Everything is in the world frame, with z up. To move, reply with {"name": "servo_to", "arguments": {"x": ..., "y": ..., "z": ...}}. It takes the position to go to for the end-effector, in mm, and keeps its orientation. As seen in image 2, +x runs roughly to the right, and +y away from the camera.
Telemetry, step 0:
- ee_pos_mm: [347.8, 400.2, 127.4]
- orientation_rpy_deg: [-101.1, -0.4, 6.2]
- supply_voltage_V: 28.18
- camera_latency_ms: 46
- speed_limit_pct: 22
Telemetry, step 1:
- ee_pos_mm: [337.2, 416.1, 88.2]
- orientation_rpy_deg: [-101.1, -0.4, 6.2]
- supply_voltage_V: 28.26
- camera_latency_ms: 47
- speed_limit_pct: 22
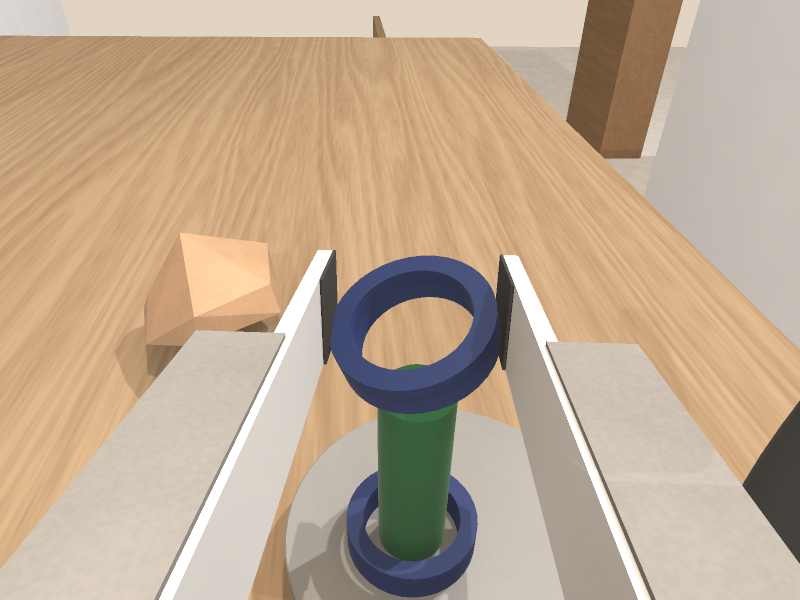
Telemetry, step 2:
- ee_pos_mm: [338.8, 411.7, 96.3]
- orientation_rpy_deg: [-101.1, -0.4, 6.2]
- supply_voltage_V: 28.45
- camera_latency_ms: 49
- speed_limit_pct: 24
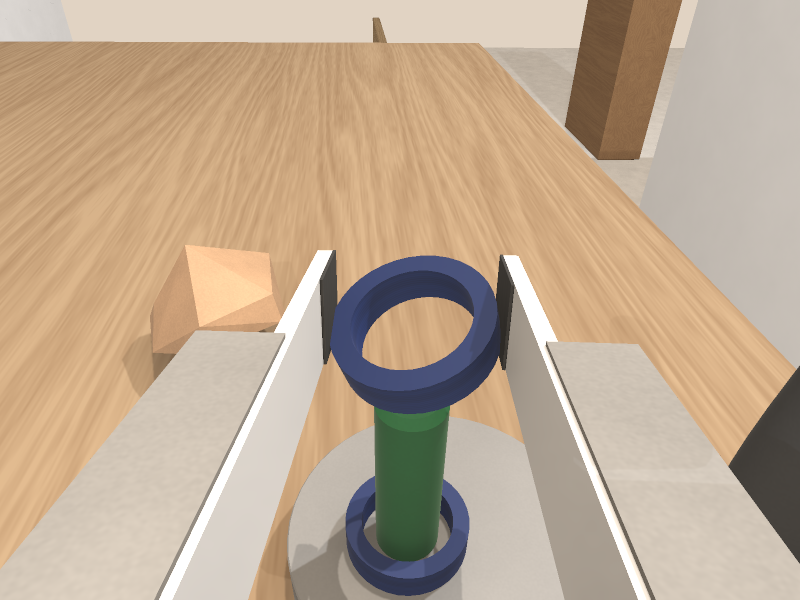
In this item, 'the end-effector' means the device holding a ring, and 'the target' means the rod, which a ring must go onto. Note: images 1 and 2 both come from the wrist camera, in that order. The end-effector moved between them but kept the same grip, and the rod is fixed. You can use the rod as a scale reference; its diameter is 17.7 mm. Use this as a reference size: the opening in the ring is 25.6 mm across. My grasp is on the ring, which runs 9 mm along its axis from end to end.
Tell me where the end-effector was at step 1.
[337.2, 416.1, 88.2]

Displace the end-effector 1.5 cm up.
{"name": "servo_to", "arguments": {"x": 338.8, "y": 411.7, "z": 111.3}}

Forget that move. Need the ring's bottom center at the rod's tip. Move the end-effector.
{"name": "servo_to", "arguments": {"x": 337.6, "y": 412.1, "z": 79.7}}
